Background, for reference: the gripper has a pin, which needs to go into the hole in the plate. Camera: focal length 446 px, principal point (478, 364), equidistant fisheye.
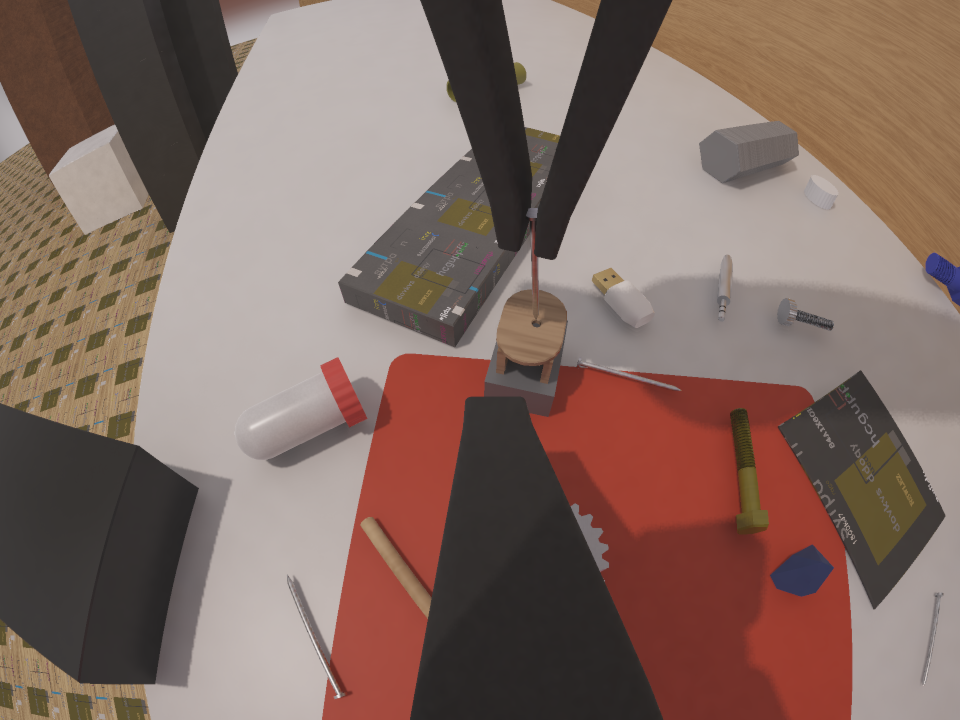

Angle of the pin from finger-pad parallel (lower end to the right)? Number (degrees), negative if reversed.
6
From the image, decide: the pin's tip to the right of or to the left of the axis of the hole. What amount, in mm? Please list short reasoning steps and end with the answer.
Lower end at (535, 319), hole at (536, 323)
Gap along the axis ≈ 2.4 mm
Pushed straight in, it lands at (535, 323)
Its miss has a component of 1.3 px to the left
Scale that way ≈ 2.81 px/mm
Offset = 1.3 / 2.81 = 0.5 mm
Final answer: Left, 0.5 mm
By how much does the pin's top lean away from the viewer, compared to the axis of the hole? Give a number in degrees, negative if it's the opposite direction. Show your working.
Lower end at (535, 319)
30 mm back along its center line: (534, 256)
If it were straight, that would be at (545, 256)
The difference has a component of 1.6 px toward the viewer
At about 2.2 px/mm, that's 1.6 / 2.2 = 0.7 mm
Its top leans asin(0.7 / 30) = 1° that way, so its lower end points away from the viewer
Final answer: -1
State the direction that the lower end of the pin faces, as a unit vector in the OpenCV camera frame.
[0.11, 0.55, 0.83]
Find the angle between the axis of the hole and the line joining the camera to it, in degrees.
40°
